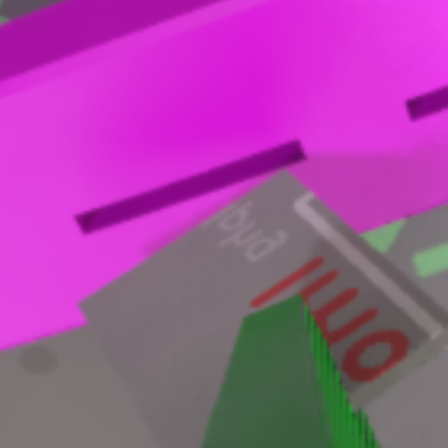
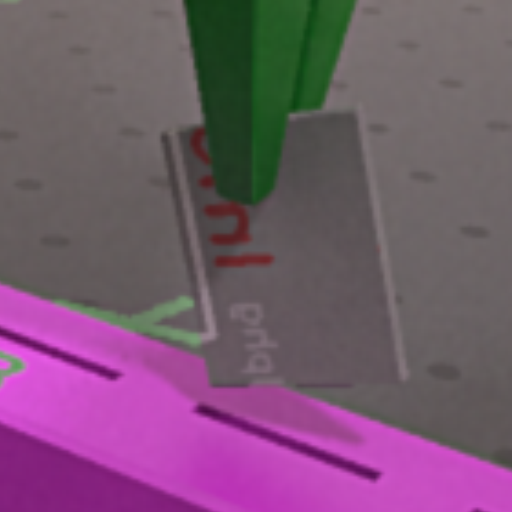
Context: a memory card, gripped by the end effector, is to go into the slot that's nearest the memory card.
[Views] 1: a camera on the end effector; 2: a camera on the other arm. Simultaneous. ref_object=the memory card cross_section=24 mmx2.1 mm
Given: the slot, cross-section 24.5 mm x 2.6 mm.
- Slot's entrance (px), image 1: [189, 188]
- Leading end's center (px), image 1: [185, 243]
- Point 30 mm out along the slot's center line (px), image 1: [200, 379]
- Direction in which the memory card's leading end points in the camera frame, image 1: [-0.35, -0.26, 0.90]
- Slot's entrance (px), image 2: [284, 441]
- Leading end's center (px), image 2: [306, 383]
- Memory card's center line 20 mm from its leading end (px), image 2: [276, 220]
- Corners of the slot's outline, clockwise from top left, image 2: [189, 410], [200, 403], [384, 473], [373, 482]
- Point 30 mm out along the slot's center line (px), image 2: [321, 210]
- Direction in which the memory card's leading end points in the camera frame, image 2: [0.24, 0.93, 0.27]
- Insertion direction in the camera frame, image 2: [-0.01, 0.87, 0.50]
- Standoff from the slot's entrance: 7.9 mm
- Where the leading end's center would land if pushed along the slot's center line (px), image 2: [296, 440]
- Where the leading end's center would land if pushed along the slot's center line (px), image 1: [182, 199]
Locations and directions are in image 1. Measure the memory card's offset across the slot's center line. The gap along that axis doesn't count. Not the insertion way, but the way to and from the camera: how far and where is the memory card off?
1.3 mm too far from the camera
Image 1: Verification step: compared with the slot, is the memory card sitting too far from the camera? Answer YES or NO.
YES
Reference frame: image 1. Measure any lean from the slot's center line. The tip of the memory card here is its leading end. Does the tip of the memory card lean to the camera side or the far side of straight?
It leans to the far side, by 6°.
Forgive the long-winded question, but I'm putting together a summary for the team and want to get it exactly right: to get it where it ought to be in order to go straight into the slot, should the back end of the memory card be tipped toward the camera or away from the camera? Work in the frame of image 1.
Away
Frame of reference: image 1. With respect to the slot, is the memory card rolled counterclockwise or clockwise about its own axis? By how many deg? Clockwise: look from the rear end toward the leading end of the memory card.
Counterclockwise, 5°
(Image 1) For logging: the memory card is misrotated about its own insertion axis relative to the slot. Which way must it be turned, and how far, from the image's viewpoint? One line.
clockwise 5 degrees
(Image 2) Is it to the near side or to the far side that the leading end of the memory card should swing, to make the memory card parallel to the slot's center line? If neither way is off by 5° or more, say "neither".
Far side
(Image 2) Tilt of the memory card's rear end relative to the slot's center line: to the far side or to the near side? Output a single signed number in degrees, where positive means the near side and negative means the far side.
-9
